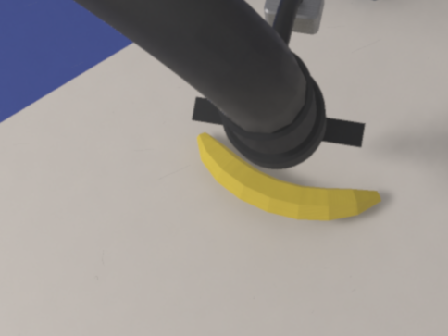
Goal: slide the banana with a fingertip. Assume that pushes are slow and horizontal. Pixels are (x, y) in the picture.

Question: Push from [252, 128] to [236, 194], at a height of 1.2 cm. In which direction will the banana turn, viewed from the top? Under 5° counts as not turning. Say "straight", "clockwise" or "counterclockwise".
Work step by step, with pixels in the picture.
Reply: In the picture, it goes mostly down.
The center of mass is at [277, 188].
The push's line passes left of the center of mass.
Pushing down, left of the center of mass, turns it counterclockwise.
Answer: counterclockwise
